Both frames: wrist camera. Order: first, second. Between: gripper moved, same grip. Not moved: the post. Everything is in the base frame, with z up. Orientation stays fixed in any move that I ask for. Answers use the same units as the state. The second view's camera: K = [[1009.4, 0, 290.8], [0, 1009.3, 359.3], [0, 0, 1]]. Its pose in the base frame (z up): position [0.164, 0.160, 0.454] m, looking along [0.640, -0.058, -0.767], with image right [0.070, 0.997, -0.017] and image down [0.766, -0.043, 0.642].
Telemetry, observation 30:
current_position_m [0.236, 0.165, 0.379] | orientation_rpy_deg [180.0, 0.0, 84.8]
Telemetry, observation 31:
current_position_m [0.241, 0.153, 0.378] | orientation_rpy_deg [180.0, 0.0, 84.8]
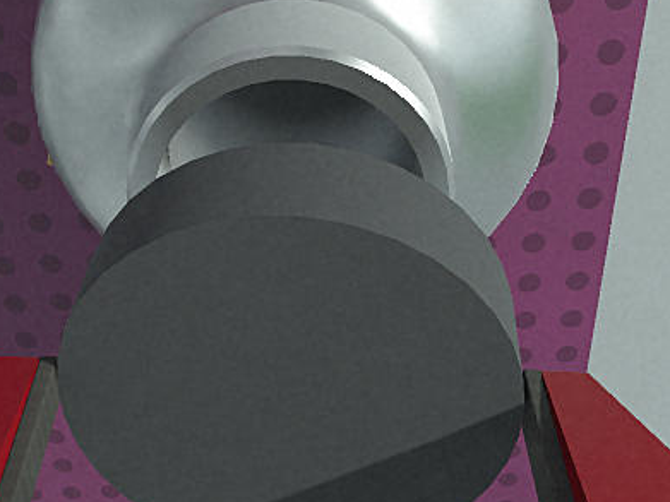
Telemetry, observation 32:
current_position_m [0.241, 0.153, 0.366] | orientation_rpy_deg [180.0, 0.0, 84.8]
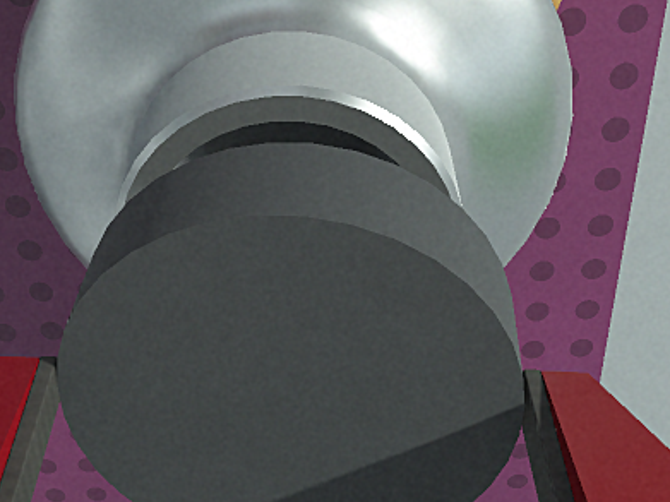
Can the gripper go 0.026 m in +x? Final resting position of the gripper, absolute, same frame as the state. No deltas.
[0.267, 0.153, 0.366]
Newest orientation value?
[180.0, 0.0, 84.8]
